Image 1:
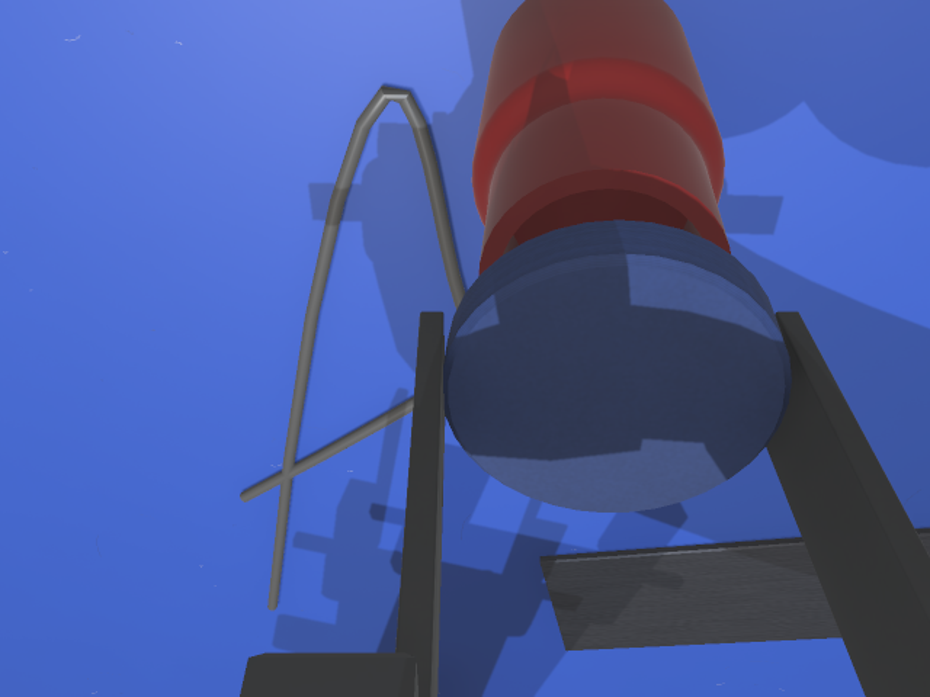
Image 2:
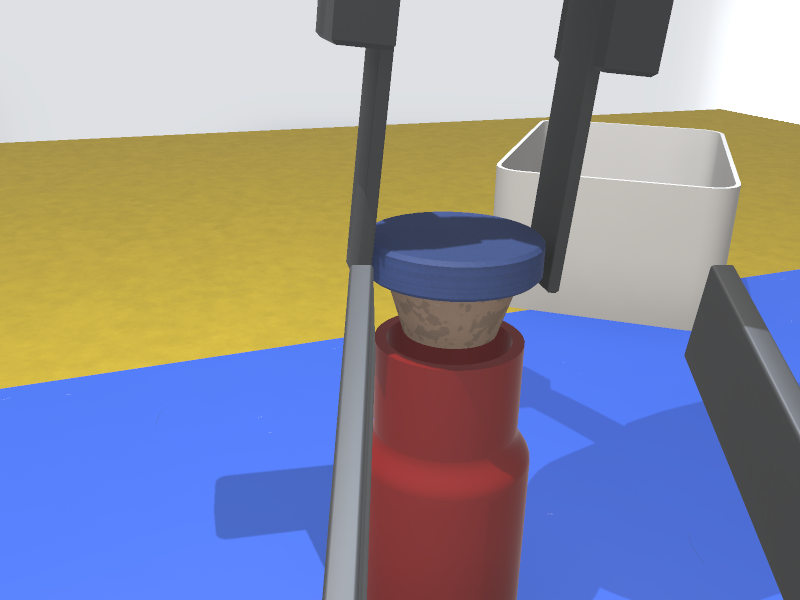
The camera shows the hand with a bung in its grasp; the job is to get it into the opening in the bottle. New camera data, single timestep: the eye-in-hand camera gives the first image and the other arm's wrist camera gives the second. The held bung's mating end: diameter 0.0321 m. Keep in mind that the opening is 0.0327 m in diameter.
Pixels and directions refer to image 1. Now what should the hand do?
It's lined up and straight, so slide it straight in.
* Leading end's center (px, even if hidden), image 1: (603, 292)
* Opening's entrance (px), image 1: (602, 283)
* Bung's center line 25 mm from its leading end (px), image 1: (611, 401)
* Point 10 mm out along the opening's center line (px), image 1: (605, 321)
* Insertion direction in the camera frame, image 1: [0.09, -0.63, 0.77]
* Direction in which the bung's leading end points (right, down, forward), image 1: [0.09, -0.63, 0.78]
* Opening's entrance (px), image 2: (449, 337)
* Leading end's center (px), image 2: (449, 329)
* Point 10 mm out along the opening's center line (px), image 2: (450, 301)
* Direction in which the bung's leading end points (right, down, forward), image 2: [-0.02, 0.93, 0.36]
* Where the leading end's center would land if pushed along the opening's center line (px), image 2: (449, 337)
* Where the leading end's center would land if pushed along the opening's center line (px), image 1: (602, 283)
